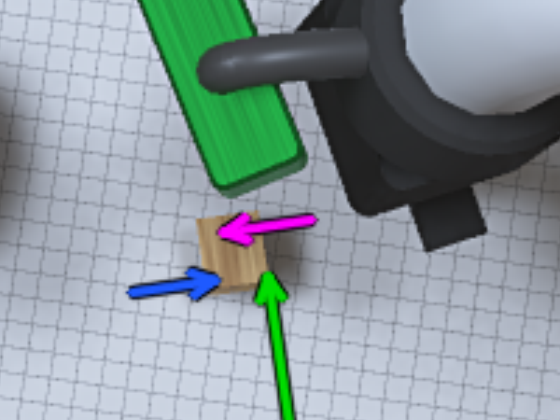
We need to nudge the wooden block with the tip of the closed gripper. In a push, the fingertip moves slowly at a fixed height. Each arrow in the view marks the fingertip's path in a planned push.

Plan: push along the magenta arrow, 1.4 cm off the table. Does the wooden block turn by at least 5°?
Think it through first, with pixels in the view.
The push goes from [311, 219] to [224, 232].
In the view, it goes mostly left.
The center of mass is at [233, 253].
The push's line passes above the center of mass.
Pushing left, above the center of mass, turns it counterclockwise.
Answer: Yes.
